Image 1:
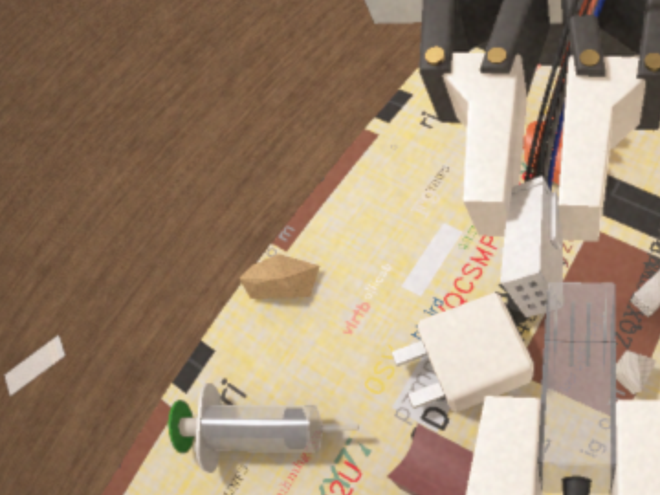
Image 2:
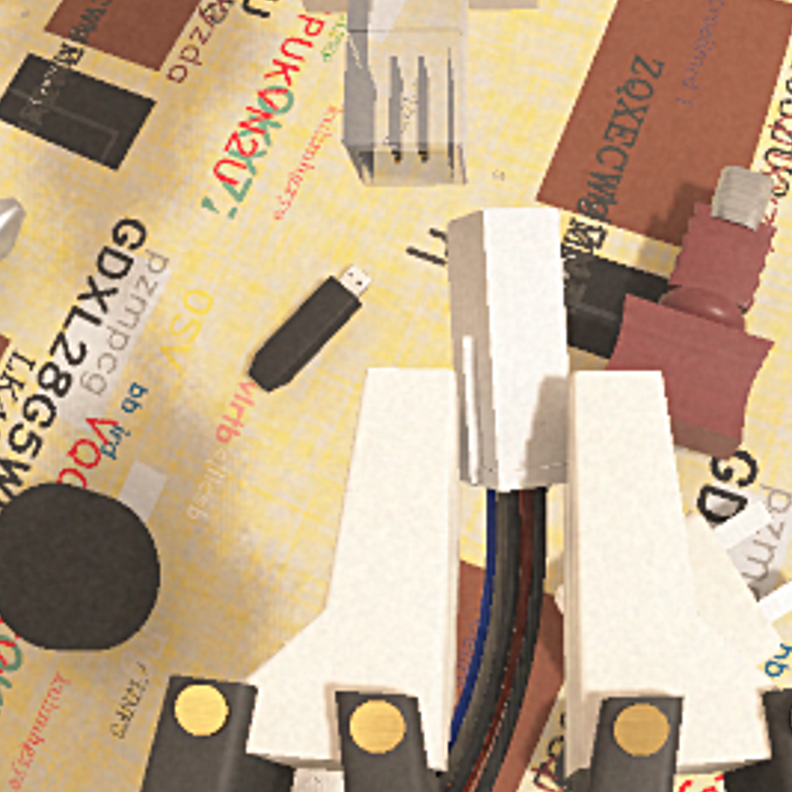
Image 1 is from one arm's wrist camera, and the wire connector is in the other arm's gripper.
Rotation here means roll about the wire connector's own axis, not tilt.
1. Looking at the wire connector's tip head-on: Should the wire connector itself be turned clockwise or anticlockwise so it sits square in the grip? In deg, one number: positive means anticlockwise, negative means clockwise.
-22.7
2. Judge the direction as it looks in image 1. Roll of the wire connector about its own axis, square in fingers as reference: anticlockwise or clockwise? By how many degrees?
anticlockwise, 22.7 deg
